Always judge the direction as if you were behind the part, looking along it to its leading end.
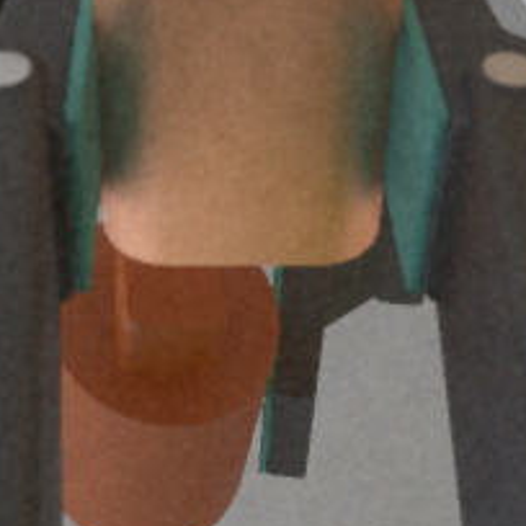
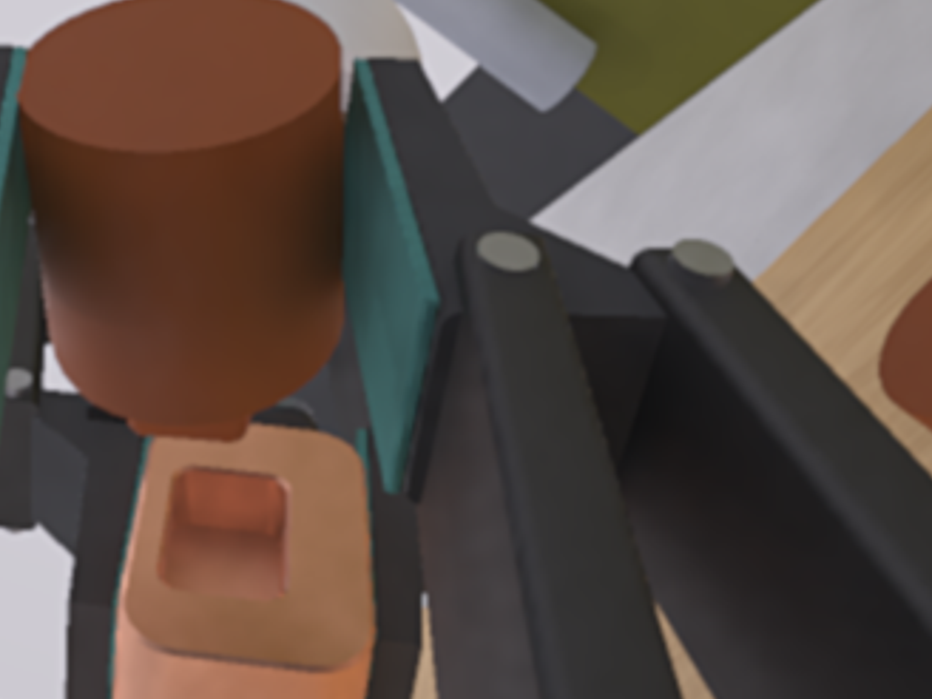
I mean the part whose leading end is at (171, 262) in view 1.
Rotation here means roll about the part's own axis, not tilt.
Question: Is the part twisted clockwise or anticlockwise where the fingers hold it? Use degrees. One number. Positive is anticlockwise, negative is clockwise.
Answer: -12
